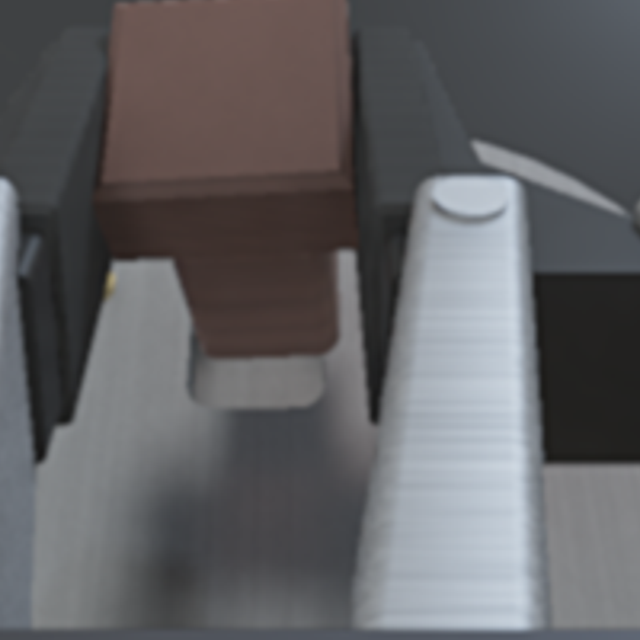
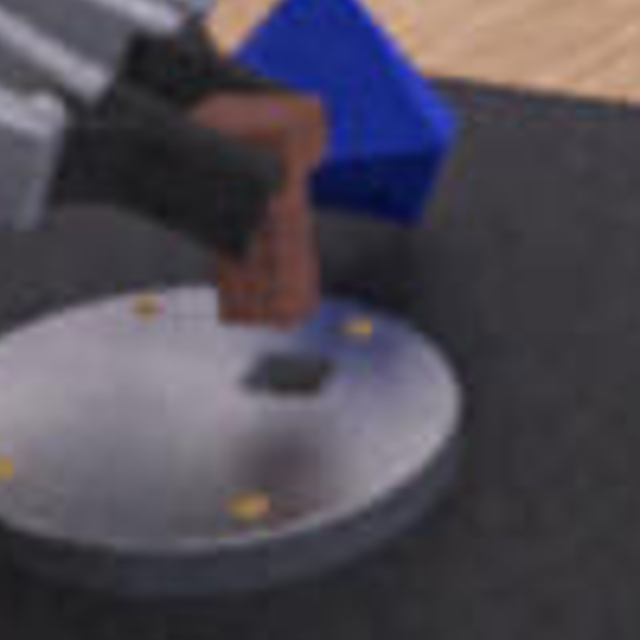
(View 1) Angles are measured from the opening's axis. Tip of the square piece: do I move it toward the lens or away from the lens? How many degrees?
Toward the lens, 4°
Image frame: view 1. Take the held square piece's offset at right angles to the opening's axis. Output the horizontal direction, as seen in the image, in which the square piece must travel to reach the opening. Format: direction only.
left
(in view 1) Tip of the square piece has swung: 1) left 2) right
2
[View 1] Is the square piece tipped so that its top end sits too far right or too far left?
left
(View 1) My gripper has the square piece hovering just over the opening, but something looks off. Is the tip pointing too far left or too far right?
Too far right.
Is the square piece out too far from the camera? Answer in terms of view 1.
No
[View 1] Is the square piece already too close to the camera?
Yes
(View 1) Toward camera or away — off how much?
1.7 mm toward the camera.
